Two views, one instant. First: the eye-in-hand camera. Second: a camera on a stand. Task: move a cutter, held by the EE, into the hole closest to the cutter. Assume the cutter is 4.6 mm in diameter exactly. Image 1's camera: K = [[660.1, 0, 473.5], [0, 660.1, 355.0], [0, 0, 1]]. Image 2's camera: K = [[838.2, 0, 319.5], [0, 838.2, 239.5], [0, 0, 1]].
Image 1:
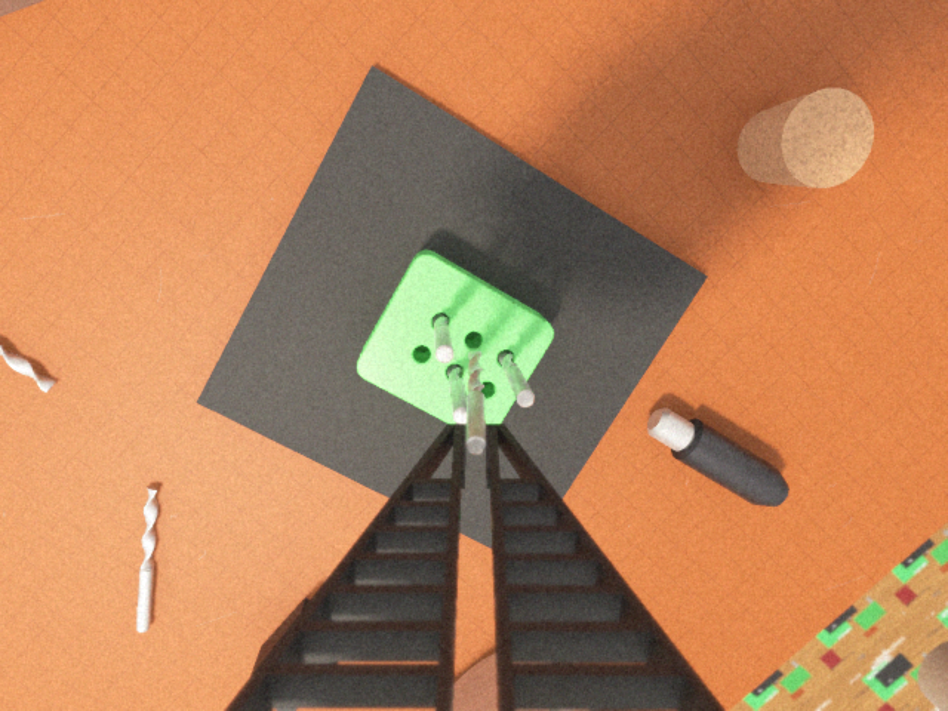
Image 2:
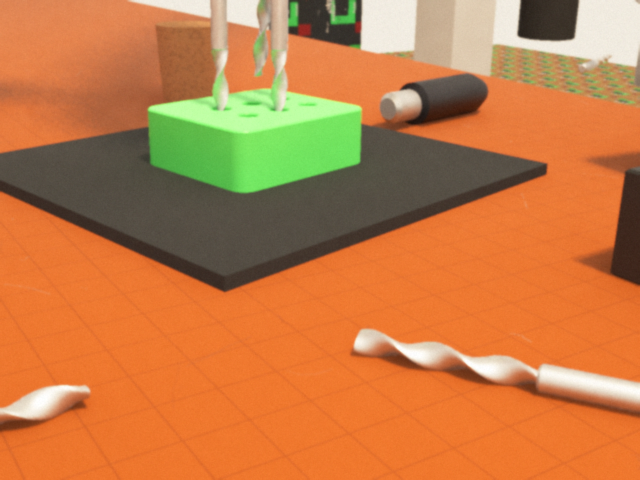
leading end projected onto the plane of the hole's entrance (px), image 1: [473, 347]
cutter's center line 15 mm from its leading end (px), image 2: [263, 23]
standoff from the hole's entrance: 8.5 mm
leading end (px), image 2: [258, 74]

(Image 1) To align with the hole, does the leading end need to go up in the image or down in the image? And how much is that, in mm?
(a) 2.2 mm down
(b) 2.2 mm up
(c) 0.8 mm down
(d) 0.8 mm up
b

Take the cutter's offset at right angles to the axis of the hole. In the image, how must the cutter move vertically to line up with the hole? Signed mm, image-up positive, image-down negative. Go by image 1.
+2.2 mm
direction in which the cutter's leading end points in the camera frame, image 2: [-0.13, 0.89, 0.44]
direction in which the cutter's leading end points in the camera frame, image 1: [0.00, -0.37, 0.93]
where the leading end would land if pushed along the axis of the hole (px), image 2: [258, 103]
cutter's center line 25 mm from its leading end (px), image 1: [475, 389]
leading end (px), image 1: [475, 353]
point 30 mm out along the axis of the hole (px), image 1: [482, 365]
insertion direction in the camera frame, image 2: [-0.02, 0.94, 0.35]

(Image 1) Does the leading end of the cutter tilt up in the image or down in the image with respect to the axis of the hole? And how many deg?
8° up
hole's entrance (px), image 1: [473, 340]
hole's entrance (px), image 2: [251, 103]

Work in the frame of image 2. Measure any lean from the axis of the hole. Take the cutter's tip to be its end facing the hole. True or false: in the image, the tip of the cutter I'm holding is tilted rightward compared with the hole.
False

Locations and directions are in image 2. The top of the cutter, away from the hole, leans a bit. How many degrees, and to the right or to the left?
6° to the right
